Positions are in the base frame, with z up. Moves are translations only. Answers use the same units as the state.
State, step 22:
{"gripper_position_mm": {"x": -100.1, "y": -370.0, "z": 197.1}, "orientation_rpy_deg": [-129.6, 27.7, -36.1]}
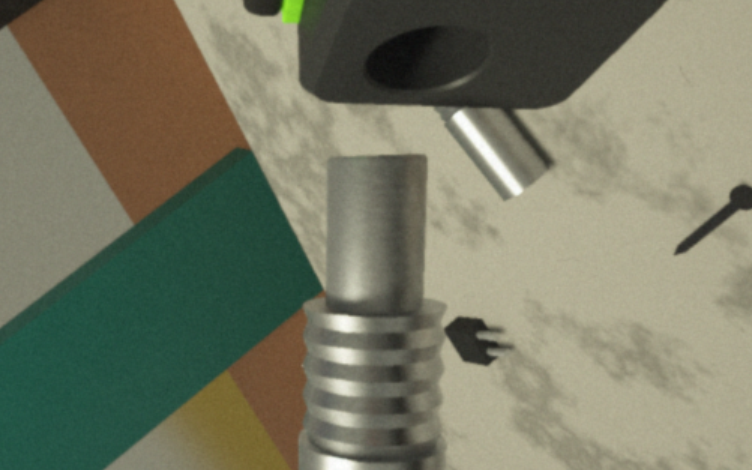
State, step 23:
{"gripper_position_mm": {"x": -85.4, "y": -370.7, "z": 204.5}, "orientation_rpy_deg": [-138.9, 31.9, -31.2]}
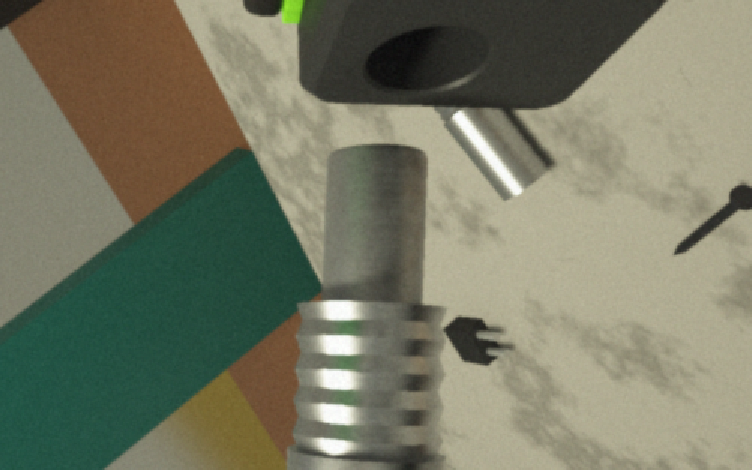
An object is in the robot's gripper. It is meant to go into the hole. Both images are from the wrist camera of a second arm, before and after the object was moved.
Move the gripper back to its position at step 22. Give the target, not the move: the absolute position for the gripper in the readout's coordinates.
{"x": -100.1, "y": -370.0, "z": 197.1}

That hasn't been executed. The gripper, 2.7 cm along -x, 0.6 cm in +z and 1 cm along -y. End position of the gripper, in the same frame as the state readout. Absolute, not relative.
{"x": -112.4, "y": -380.7, "z": 210.5}
